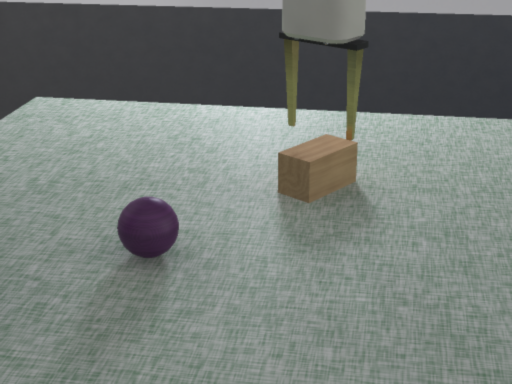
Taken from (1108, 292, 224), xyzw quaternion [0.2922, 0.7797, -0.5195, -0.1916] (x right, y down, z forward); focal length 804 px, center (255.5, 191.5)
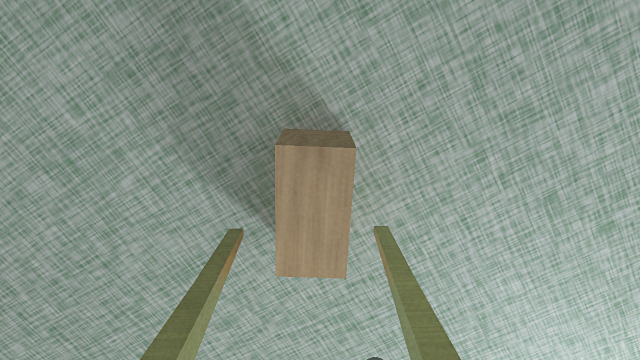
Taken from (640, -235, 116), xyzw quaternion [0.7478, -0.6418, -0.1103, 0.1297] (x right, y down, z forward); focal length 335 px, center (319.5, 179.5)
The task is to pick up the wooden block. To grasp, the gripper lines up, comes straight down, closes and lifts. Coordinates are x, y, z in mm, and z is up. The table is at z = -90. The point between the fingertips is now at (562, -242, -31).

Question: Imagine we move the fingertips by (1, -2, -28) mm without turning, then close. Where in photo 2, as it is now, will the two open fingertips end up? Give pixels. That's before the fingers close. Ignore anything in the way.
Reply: (258, 206) and (370, 204)

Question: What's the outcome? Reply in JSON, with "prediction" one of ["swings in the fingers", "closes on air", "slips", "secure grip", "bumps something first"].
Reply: {"prediction": "secure grip"}
